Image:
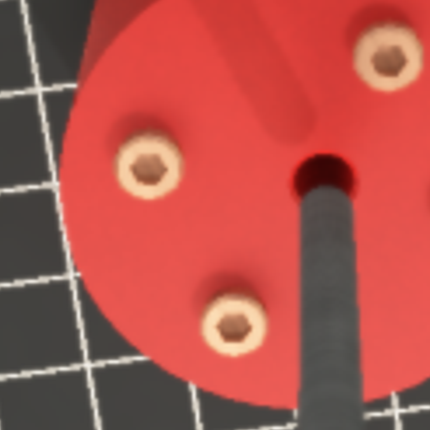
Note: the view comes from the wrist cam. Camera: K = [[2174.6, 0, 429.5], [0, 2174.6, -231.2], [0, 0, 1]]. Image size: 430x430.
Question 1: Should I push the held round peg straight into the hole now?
Yes. It's lined up and straight, so guide it straight in.
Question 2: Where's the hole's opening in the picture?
(324, 183)
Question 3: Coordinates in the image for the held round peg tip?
(326, 209)
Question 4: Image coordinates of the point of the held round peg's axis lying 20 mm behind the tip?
(329, 325)
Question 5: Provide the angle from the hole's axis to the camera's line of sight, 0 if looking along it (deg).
25
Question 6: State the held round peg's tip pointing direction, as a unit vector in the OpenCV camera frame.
[-0.06, -0.26, 0.96]
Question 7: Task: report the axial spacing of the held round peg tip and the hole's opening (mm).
5.3
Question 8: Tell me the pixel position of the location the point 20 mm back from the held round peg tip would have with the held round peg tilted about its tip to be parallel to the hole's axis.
(331, 324)
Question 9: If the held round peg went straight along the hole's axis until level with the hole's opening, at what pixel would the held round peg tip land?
(324, 183)
